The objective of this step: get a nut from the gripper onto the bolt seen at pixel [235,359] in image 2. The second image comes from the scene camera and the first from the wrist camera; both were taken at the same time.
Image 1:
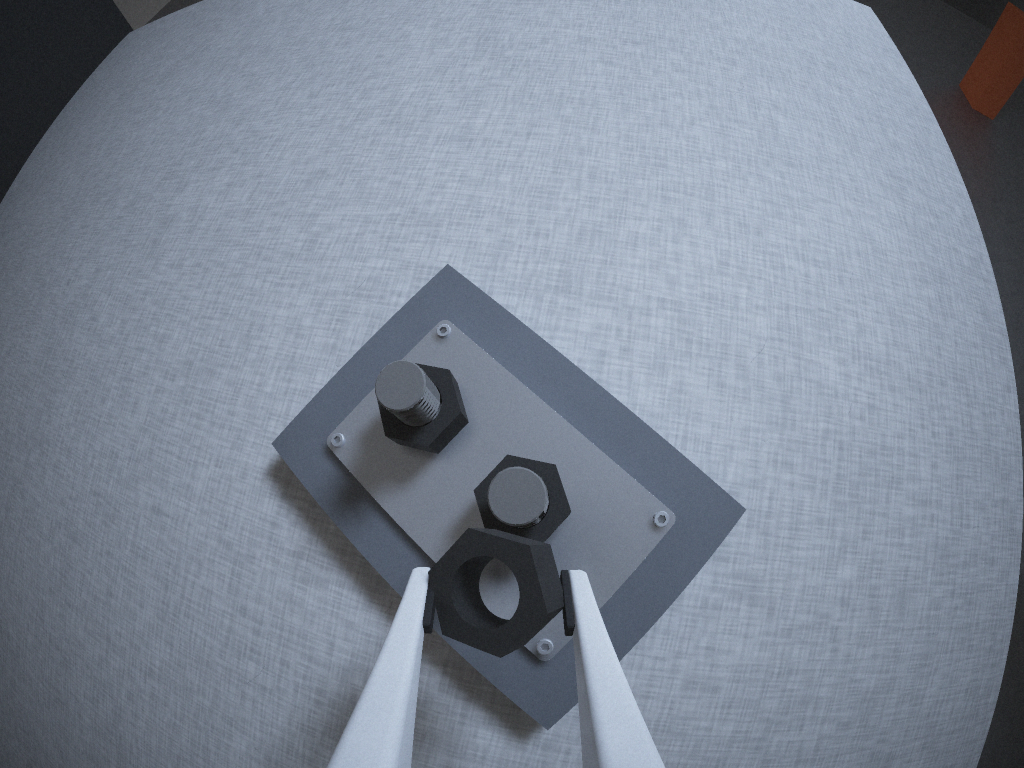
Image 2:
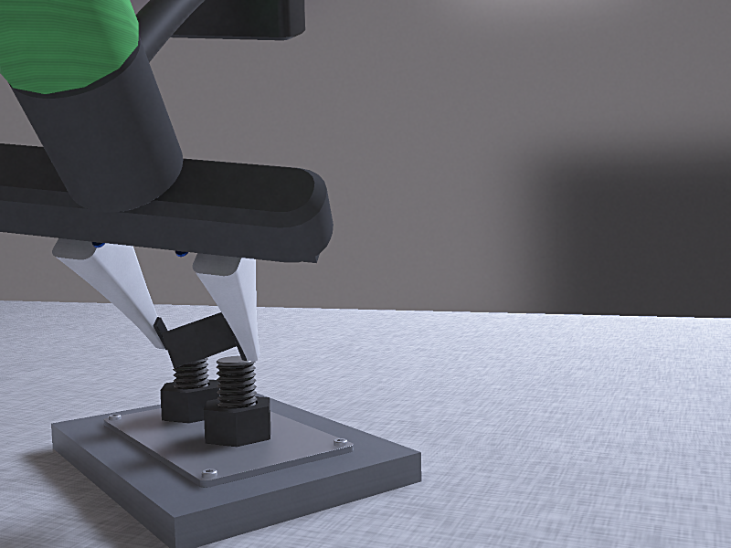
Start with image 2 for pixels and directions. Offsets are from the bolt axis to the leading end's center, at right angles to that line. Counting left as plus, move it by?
-11.9 mm
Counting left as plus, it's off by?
11.9 mm
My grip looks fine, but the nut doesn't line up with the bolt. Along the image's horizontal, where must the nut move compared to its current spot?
To the right of it.
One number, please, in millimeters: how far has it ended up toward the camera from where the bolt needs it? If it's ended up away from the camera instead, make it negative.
+26.0 mm
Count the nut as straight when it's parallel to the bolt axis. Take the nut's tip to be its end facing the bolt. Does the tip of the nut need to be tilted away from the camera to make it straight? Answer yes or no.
yes
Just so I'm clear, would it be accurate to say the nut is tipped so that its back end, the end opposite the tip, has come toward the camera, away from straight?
No
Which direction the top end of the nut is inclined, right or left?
It is inclined to the left.
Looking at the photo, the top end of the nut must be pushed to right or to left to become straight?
right
